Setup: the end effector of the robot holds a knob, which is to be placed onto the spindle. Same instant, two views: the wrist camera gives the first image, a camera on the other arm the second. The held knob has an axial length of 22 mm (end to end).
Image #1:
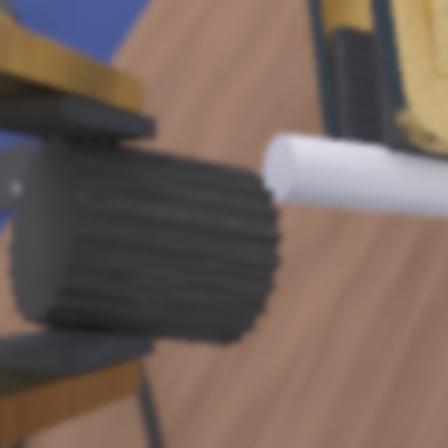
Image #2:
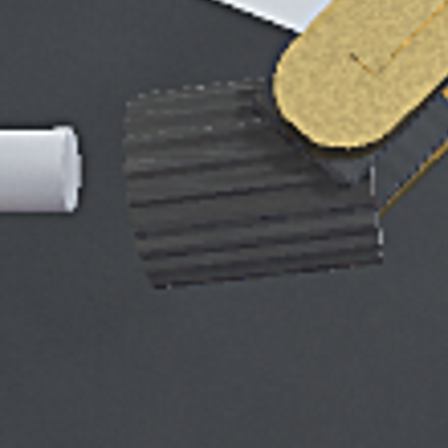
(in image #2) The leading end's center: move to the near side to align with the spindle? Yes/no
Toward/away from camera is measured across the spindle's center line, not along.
Yes
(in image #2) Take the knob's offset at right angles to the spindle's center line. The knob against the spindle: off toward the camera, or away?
away
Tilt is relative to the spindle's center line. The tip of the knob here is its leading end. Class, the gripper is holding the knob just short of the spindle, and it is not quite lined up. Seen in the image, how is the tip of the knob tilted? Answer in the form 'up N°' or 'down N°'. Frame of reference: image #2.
down 6°
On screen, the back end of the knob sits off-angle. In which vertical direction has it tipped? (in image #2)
Up
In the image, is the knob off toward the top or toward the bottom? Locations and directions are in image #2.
Bottom
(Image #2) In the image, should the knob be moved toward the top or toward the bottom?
Top
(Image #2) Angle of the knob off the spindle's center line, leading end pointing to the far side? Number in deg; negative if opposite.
2
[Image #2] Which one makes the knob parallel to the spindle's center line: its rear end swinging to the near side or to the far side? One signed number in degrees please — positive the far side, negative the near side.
2
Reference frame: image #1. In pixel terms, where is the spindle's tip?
(278, 168)
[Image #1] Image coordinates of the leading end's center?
(233, 257)
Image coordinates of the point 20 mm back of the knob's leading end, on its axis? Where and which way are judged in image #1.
(59, 230)
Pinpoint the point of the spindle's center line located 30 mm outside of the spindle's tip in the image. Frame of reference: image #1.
(11, 140)
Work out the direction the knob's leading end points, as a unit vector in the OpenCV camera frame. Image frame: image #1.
[0.81, 0.15, 0.57]
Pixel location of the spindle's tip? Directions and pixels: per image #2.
(70, 169)
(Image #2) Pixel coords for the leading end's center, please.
(146, 192)
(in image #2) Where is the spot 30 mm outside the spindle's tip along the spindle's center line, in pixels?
(406, 166)
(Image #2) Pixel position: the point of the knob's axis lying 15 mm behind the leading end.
(299, 173)
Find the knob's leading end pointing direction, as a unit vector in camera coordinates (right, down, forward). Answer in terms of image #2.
[-0.98, 0.12, 0.18]
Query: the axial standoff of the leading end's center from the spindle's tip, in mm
5.4 mm
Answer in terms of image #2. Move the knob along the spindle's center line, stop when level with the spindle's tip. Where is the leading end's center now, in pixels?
(92, 192)
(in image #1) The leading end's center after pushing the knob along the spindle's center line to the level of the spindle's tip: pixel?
(278, 260)
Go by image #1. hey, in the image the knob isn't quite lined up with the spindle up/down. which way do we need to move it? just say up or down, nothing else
up
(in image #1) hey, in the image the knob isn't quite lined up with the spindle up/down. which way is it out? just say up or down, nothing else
down
